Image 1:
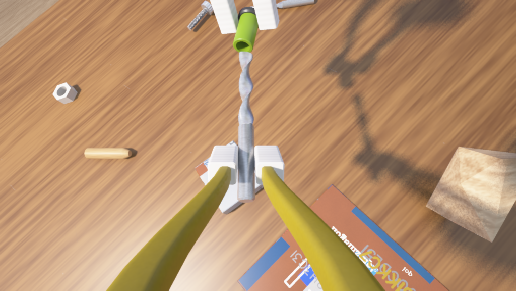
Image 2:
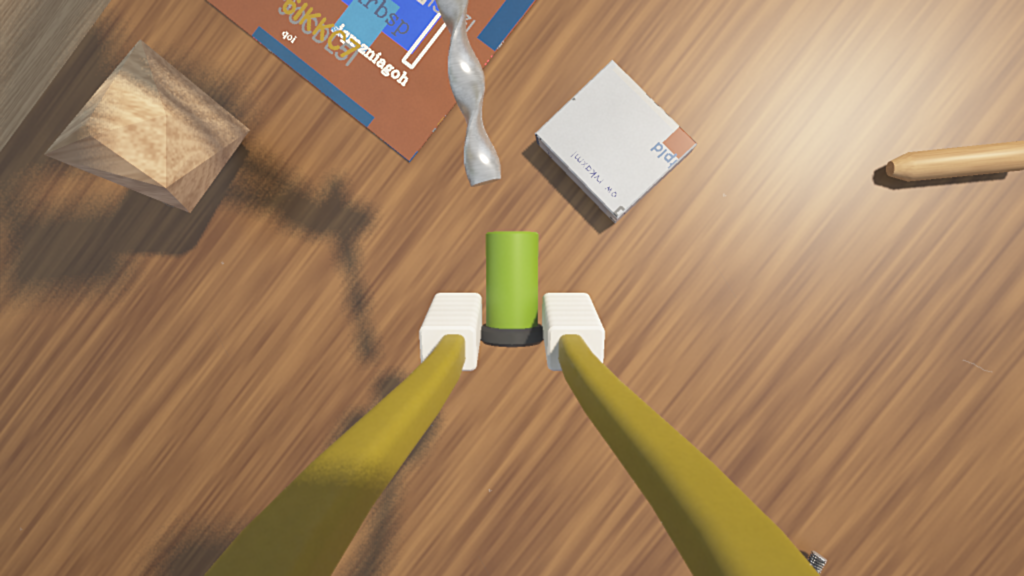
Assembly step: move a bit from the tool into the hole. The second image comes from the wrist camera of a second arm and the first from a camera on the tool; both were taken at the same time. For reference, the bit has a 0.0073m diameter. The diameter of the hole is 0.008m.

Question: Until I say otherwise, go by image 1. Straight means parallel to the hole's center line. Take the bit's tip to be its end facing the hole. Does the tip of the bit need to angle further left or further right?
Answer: Further right

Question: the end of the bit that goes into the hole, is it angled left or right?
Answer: left

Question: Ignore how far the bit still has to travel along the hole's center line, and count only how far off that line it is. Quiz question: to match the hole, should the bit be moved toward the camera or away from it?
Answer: Away from it

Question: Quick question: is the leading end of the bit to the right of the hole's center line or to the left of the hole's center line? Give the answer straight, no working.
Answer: Right

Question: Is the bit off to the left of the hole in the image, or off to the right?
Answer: It's off to the right.
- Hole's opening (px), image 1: [242, 46]
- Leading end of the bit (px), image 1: [246, 54]
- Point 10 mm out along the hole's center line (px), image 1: [239, 60]
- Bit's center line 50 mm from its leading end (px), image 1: [246, 141]
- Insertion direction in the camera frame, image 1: [0.17, -0.90, 0.41]
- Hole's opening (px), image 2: [512, 232]
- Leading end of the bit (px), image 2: [485, 182]
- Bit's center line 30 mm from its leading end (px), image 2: [459, 39]
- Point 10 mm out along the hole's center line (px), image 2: [512, 185]
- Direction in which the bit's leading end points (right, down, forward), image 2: [0.18, 0.98, 0.01]
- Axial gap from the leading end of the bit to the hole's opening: 10 mm
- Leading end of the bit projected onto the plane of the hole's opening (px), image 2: [485, 231]
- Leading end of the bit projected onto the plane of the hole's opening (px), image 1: [249, 39]

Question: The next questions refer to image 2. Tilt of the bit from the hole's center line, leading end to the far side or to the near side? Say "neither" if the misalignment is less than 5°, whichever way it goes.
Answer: neither

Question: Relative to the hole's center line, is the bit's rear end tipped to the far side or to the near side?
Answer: Far side

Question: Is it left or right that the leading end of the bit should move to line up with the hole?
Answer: Right

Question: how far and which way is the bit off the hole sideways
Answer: 6 mm left

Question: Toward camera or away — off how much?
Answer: 4 mm toward the camera.
